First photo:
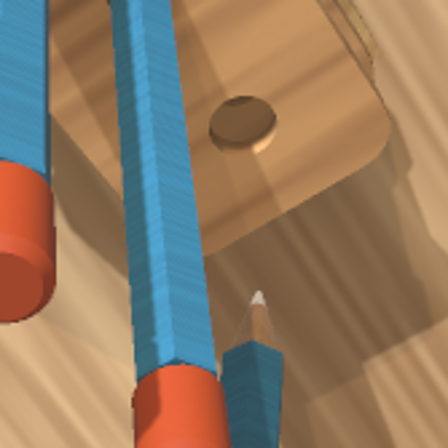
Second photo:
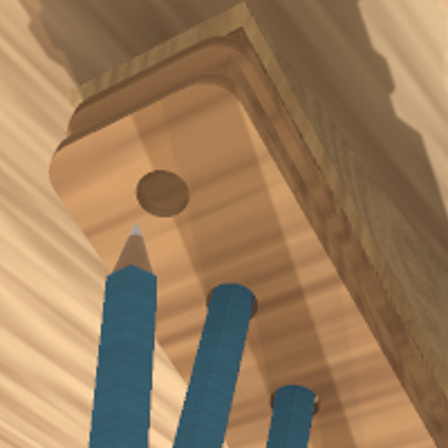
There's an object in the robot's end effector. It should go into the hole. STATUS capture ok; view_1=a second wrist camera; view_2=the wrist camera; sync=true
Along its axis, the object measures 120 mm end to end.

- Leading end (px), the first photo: [258, 293]
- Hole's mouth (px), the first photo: [243, 126]
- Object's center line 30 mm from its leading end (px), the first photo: [247, 438]
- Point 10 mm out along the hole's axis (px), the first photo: [249, 165]
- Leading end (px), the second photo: [136, 226]
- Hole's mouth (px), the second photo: [162, 194]
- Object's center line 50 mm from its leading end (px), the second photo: [119, 446]
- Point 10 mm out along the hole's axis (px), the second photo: [152, 224]
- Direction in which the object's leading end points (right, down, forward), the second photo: [0.12, -0.71, 0.70]
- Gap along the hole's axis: 26.0 mm
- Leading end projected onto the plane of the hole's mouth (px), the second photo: [165, 144]
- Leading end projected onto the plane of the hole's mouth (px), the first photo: [241, 186]

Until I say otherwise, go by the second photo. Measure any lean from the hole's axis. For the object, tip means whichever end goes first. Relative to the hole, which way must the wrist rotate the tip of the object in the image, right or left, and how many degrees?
Right, 9 degrees

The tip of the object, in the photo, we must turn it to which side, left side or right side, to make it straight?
right

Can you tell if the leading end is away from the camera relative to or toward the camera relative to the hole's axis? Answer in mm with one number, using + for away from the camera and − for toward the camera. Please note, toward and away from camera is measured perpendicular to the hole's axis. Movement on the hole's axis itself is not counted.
-9.6

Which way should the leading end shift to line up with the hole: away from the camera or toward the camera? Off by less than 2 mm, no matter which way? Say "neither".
Away
